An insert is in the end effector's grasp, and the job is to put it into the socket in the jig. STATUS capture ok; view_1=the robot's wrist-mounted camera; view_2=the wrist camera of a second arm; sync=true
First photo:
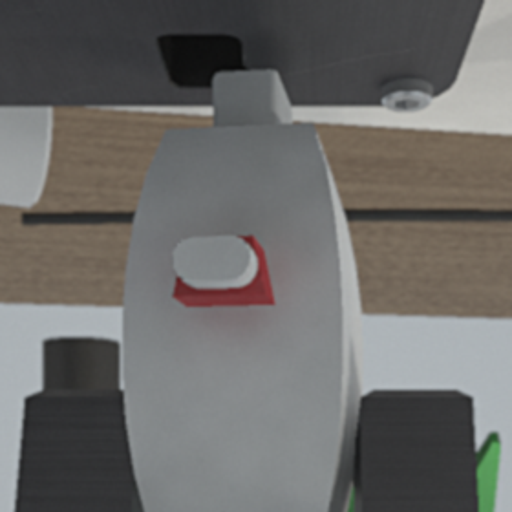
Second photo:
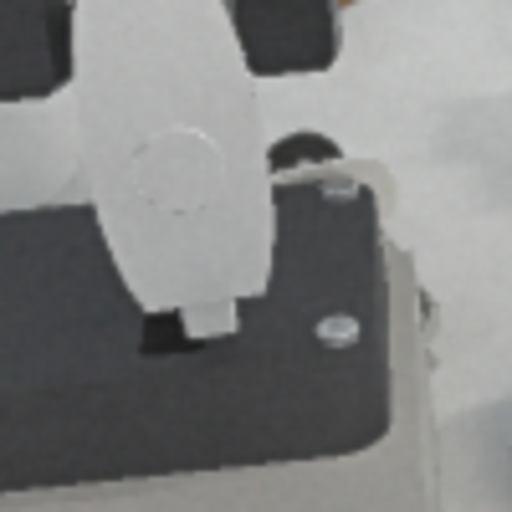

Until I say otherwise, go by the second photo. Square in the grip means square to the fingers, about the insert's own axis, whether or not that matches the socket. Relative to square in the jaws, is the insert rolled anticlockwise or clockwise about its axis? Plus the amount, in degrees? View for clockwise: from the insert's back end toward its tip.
8° anticlockwise

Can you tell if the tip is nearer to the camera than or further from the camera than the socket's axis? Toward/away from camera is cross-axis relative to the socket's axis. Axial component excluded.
nearer

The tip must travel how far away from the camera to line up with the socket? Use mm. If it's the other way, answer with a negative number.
+2.7

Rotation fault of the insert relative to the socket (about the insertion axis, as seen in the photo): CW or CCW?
CCW

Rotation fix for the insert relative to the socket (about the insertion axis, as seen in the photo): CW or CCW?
CW
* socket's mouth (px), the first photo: [203, 63]
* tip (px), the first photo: [254, 92]
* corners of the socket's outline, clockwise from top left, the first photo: [154, 35], [239, 35], [247, 88], [172, 88]
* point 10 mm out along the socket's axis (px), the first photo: [203, 153]
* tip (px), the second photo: [210, 315]
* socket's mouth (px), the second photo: [174, 328]
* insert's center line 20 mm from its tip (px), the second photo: [185, 188]
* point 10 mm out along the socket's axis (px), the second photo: [161, 266]
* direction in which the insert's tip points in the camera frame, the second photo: [0.06, 0.83, 0.55]
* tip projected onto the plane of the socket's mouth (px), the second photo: [213, 330]
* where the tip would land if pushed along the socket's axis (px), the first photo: [254, 70]

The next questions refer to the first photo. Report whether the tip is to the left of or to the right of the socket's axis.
right
